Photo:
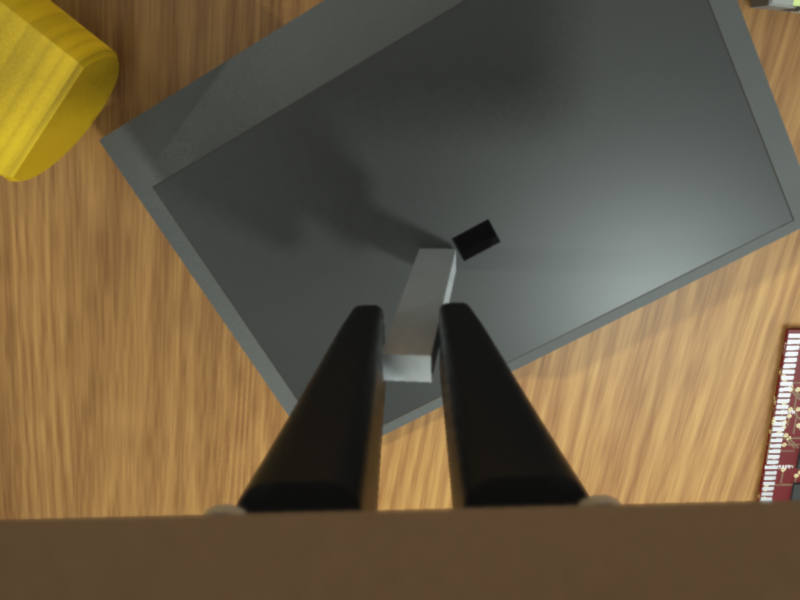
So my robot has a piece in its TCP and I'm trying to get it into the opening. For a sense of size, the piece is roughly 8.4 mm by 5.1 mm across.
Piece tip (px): [437, 258]
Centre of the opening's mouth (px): [476, 240]
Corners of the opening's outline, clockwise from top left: [451, 238], [488, 218], [500, 241], [464, 261]
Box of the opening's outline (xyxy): [451, 218, 500, 261]
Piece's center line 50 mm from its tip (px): [406, 366]
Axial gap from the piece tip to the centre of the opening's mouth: 1.0 mm
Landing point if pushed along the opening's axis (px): [437, 257]
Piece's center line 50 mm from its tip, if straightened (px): [449, 341]
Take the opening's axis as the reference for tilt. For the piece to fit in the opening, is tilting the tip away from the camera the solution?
Yes
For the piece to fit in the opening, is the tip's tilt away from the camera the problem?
No
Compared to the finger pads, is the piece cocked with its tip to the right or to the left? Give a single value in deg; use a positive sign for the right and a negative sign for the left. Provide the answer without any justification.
8
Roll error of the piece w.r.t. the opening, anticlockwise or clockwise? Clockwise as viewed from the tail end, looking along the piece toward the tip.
Clockwise
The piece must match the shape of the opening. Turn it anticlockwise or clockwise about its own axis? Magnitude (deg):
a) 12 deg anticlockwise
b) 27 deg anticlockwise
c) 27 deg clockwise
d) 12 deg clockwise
b
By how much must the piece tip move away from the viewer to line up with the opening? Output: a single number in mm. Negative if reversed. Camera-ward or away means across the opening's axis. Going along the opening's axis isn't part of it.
-1.9
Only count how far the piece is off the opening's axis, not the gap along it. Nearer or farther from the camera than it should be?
farther
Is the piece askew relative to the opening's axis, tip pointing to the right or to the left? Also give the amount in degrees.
Right, 9 deg
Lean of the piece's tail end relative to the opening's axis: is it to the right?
No
